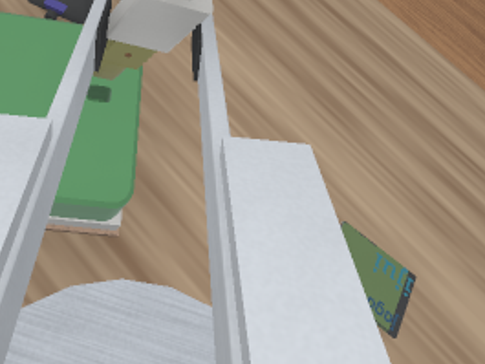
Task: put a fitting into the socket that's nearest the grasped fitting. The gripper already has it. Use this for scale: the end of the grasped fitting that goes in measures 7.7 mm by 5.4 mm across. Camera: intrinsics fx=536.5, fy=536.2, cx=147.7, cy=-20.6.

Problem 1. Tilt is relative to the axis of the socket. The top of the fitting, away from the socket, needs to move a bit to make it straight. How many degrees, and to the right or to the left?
12° to the left
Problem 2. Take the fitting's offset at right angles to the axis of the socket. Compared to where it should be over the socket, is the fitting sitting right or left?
left
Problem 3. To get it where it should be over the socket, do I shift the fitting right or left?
right
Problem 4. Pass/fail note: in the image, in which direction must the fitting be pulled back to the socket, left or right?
Right
